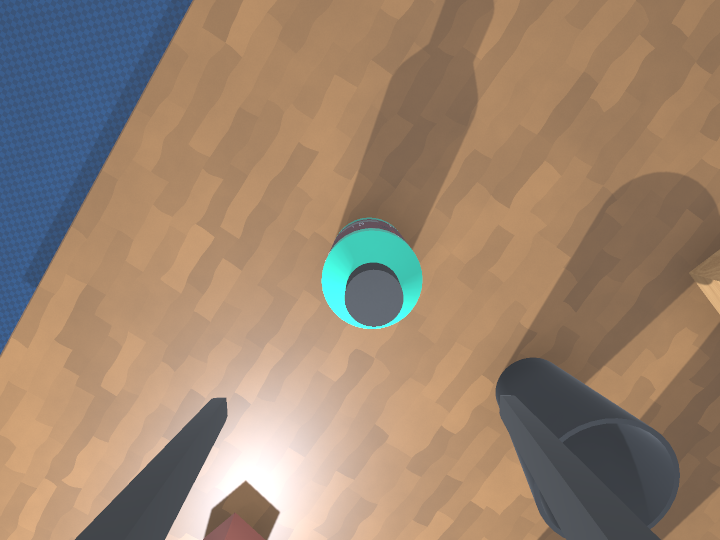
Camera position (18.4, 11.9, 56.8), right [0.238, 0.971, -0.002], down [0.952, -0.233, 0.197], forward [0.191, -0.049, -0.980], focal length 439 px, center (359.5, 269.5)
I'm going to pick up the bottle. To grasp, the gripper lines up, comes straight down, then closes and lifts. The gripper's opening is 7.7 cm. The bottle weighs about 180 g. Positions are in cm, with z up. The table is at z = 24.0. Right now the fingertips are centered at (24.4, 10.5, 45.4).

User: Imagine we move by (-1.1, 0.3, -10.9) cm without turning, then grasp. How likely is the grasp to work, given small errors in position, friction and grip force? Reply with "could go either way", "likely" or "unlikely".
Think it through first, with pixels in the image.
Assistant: Open fingertips: (289, 281) and (437, 279)
Their height above the table: 10.5 cm
Way in: clear.
The fingers overlap it by 2.1 cm from their tips.
Width at the pads: 2.8 cm
Once gripped, the pads press on it about 20° from head-on.
Weight: about 180 g
Center of mass: (370, 268), 0.4 cm horizontally from the middle of where it's gripped
The pads can hold that.
Answer: likely

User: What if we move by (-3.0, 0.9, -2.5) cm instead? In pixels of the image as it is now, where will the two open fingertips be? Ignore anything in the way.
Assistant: (249, 279) and (486, 276)

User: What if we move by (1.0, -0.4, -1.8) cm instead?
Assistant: (241, 408) and (476, 406)

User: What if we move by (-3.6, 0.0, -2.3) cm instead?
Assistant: (215, 269) and (457, 267)
